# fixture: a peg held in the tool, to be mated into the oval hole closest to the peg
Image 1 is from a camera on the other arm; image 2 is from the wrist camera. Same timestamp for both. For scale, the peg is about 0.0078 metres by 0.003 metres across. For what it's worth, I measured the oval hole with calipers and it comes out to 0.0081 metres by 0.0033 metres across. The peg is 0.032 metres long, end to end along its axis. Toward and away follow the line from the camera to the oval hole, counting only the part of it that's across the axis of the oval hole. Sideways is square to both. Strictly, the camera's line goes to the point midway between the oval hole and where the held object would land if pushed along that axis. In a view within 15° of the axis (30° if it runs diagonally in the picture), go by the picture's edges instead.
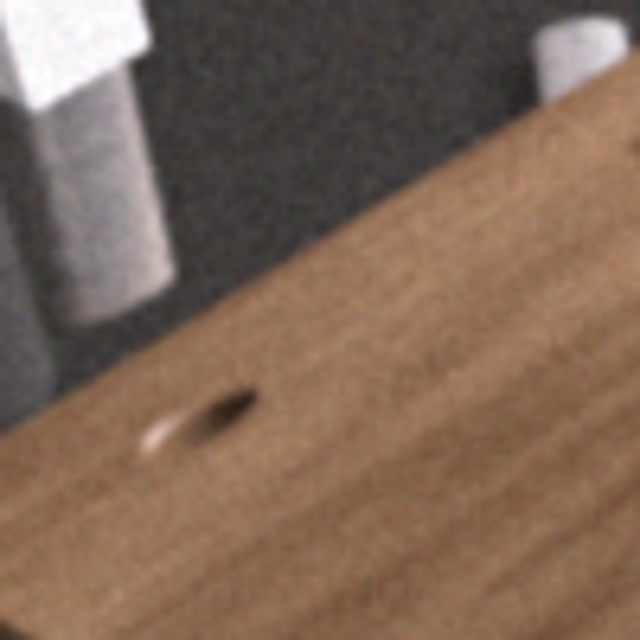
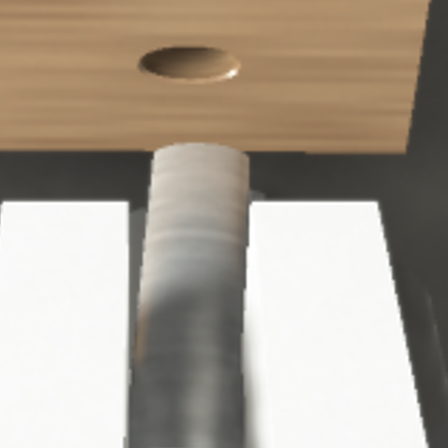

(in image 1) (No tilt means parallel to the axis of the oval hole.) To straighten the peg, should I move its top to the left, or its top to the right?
Top to the left

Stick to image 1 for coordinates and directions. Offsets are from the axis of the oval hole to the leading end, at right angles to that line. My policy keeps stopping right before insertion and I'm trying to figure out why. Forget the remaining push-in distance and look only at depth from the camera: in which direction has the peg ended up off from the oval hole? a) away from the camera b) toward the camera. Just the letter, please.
a

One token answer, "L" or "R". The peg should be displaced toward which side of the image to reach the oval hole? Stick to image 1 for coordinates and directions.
R

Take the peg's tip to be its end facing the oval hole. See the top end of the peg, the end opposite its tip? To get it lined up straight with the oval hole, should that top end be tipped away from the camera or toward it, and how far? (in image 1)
Toward the camera, 1.8 degrees.

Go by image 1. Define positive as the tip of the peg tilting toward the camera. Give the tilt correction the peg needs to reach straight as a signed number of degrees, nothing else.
-1.8
